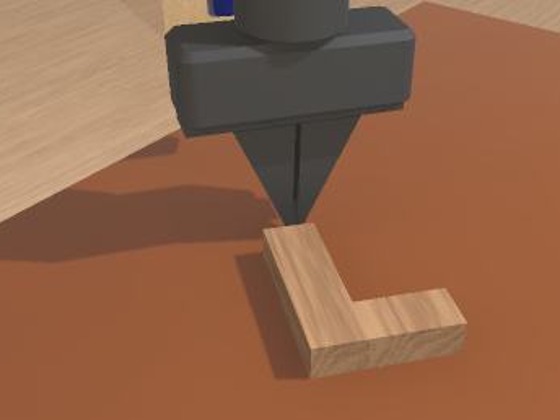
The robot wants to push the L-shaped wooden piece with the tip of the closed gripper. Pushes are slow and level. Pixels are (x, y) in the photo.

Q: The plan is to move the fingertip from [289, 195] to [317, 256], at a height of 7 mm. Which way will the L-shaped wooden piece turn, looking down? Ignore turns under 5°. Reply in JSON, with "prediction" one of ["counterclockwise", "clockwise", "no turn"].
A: {"prediction": "no turn"}
